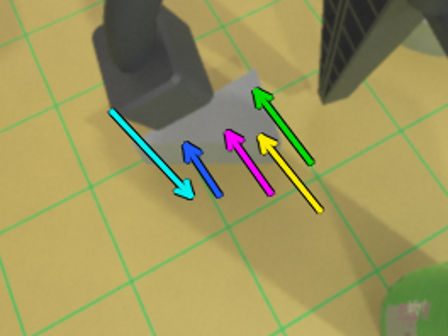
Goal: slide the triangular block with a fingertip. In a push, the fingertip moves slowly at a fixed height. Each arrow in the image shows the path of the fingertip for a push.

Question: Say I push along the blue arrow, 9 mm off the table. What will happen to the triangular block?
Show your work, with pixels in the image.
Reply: The push goes from (219, 195) to (186, 145).
In the image, it goes mostly up.
The center of mass is at (225, 129). Projected to the push's height, it's at (226, 135).
The push's line passes left of the center of mass.
Pushing up, left of the center of mass, turns it clockwise.
Answer: It slides, and turns clockwise by about 35° (seen from above).
